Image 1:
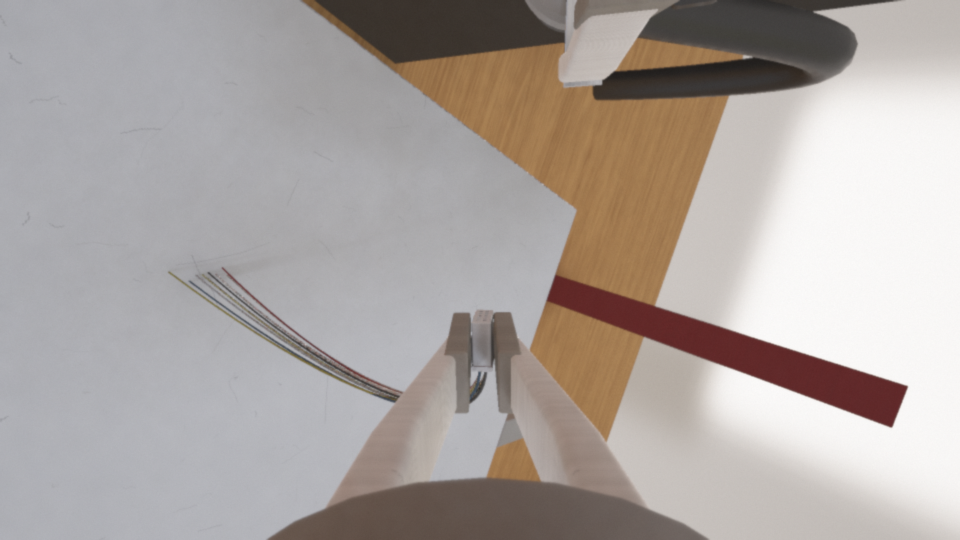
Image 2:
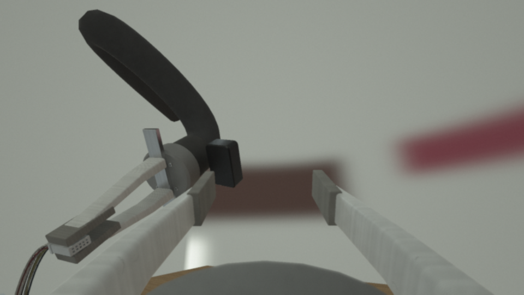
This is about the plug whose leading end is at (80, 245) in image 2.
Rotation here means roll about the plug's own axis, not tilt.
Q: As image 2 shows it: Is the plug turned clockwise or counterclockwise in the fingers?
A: clockwise
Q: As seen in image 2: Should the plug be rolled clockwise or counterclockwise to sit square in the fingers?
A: counterclockwise
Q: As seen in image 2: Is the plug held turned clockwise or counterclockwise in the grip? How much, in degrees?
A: clockwise, 6 degrees
